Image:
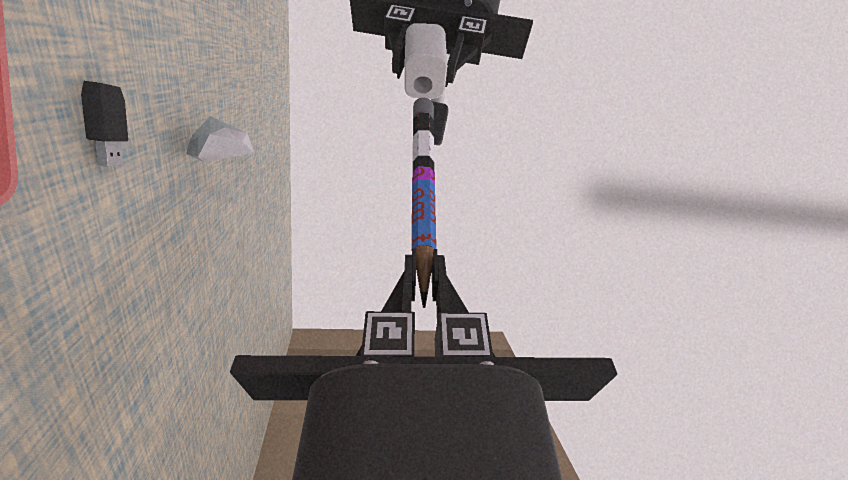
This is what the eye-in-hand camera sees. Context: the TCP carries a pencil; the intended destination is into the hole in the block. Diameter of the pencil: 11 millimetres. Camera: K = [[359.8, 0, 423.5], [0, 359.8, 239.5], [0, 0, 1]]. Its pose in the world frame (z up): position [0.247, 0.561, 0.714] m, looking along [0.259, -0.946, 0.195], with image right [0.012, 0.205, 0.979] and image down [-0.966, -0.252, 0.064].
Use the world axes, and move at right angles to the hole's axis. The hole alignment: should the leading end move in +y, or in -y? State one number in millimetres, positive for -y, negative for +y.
3.2

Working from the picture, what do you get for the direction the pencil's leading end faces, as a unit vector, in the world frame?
[0.98, -0.22, 0.03]

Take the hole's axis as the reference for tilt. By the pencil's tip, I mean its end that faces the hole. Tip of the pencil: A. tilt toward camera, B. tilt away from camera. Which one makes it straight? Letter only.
B

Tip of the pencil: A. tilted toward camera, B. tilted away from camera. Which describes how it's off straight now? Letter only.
A

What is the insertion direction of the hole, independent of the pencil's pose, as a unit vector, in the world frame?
[0.96, -0.28, 0.04]

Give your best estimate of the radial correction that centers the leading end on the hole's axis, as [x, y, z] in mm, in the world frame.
[-1.0, -3.2, 0.6]

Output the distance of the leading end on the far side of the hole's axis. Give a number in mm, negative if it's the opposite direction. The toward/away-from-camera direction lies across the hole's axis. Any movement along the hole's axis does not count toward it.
-3.4

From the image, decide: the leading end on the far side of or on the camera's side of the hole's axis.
camera's side

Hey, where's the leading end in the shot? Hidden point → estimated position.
(423, 104)

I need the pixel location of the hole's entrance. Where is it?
(422, 85)

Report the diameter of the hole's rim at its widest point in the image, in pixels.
19 px

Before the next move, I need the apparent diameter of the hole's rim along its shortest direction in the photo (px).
17 px

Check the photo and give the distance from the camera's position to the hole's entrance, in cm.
23.1 cm

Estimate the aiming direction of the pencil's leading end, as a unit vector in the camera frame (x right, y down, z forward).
[0.00, -0.89, 0.46]

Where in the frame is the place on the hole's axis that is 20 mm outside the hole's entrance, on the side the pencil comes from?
(423, 107)

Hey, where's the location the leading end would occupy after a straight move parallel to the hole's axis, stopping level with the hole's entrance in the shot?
(423, 79)

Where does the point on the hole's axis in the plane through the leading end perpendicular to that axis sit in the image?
(423, 109)
